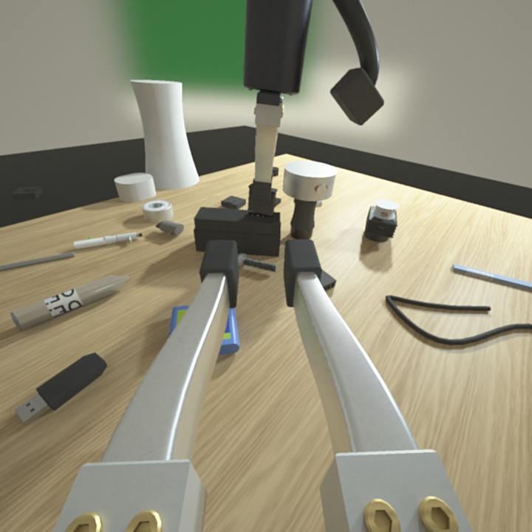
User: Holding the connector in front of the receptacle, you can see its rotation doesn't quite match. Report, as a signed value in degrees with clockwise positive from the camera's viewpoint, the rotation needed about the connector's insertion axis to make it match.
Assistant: -17 degrees
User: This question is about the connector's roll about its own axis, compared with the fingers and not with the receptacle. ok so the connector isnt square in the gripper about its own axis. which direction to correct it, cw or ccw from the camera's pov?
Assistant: ccw
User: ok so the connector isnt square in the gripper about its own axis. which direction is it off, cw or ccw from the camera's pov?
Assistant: cw
